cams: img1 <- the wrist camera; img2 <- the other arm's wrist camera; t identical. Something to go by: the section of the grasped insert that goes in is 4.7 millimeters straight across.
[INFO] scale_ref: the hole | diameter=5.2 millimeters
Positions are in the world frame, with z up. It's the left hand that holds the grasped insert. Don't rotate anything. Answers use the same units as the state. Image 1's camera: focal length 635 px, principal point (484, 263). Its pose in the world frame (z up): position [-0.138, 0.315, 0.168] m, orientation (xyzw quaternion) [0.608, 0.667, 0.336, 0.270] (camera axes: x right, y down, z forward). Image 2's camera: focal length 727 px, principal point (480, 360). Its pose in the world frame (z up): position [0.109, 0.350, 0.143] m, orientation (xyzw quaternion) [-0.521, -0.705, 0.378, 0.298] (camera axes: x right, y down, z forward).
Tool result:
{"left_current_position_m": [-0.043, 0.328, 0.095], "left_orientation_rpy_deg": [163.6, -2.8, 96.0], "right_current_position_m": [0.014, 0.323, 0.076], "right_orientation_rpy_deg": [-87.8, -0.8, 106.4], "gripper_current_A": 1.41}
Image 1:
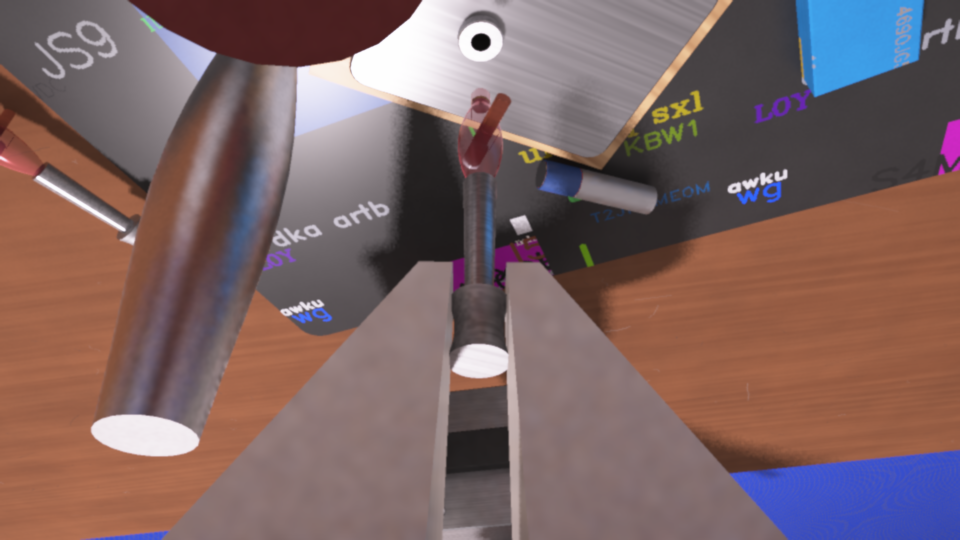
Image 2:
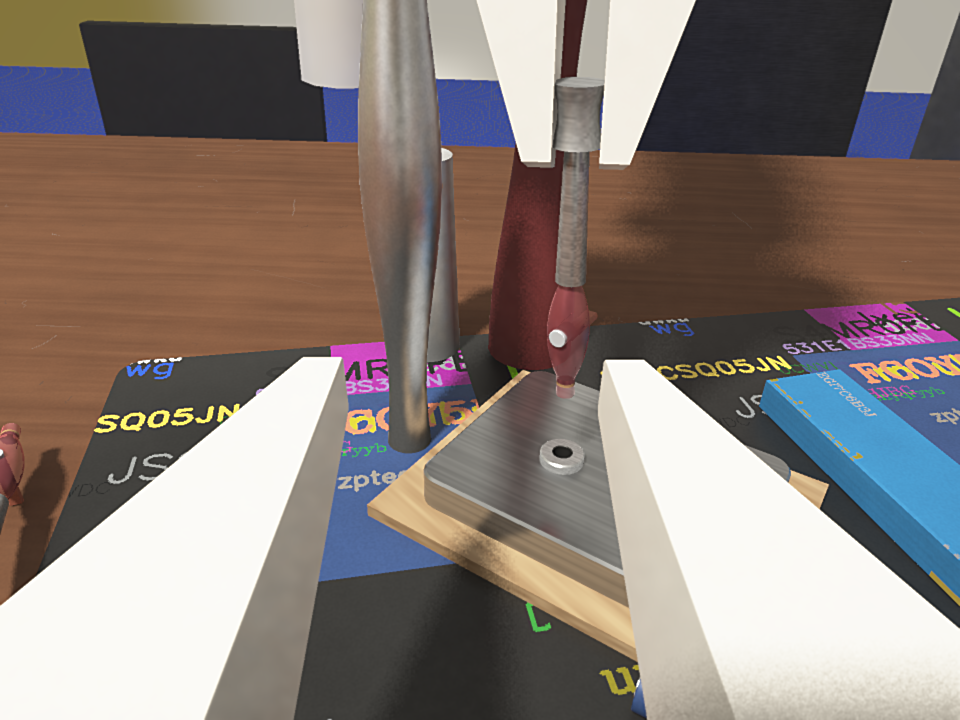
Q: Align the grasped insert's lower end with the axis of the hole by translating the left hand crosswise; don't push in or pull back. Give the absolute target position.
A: [-0.045, 0.329, 0.095]
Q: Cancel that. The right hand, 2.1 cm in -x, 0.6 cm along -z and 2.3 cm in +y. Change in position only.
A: [-0.021, 0.023, -0.006]
